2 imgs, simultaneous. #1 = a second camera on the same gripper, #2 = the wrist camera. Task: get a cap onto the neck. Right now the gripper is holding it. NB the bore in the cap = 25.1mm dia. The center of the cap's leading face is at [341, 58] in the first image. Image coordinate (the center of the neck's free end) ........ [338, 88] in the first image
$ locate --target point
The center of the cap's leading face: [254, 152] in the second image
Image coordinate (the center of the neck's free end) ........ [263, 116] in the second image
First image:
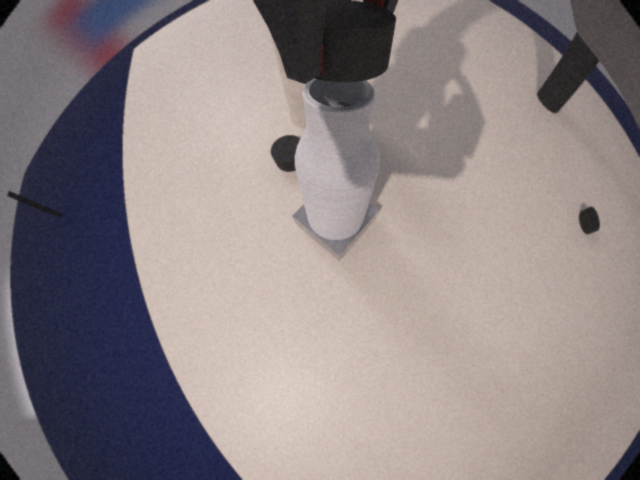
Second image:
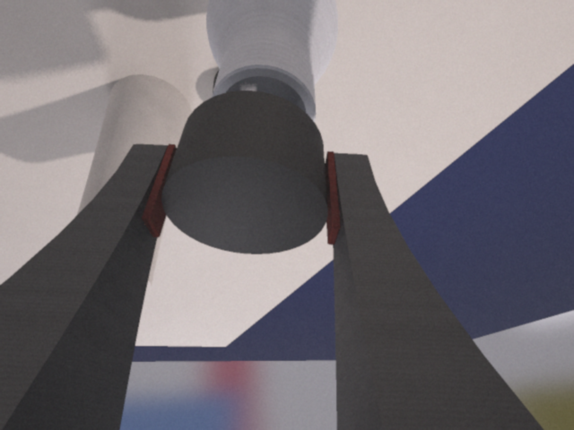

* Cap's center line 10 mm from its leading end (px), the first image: [341, 30]
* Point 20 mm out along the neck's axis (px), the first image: [338, 37]
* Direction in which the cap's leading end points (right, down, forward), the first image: [0.05, 0.30, 0.95]
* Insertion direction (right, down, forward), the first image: [0.05, 0.30, 0.95]
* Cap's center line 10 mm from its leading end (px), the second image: [249, 188]
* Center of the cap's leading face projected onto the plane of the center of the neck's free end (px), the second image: [258, 116]
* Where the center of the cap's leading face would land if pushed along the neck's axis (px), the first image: [340, 87]

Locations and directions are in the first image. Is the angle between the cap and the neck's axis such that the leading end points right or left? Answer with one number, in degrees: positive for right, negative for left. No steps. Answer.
0

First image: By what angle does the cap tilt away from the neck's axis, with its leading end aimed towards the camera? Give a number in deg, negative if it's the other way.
0

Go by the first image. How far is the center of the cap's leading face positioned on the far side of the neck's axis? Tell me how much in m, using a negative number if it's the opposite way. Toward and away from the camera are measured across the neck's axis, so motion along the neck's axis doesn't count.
0.0009

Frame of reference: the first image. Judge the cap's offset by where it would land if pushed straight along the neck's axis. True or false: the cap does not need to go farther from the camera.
True

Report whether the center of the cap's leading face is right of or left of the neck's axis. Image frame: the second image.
Left

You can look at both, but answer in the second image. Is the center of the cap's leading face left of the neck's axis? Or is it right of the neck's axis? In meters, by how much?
0.0011 m left
